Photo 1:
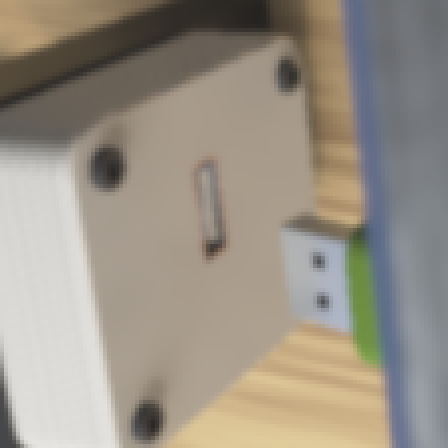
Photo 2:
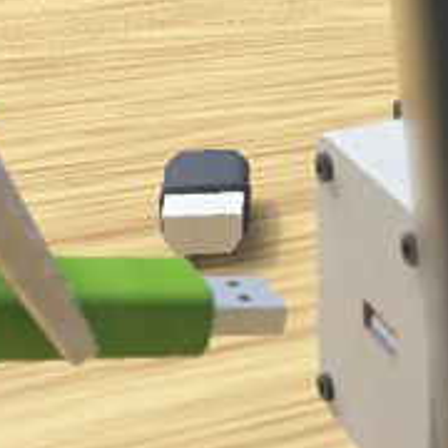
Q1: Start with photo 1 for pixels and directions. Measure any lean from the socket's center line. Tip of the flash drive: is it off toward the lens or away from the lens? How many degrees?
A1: Away from the lens, 11.2°
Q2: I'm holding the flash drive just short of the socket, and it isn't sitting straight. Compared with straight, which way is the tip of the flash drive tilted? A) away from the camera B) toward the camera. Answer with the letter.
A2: A
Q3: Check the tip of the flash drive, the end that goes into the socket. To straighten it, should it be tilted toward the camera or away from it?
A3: Toward the camera
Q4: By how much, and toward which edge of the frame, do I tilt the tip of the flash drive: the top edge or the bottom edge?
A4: 6.5° toward the bottom edge
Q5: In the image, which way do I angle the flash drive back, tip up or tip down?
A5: Tip down
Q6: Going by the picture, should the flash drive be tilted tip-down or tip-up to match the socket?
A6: tip-down
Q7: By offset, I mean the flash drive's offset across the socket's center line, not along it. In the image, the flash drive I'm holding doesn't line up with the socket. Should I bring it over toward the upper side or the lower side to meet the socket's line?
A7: upper
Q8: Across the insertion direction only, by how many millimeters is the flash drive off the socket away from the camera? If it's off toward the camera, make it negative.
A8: -4.7 mm
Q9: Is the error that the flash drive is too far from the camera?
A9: No
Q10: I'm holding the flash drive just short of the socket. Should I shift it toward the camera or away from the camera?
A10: I should shift it away from the camera.
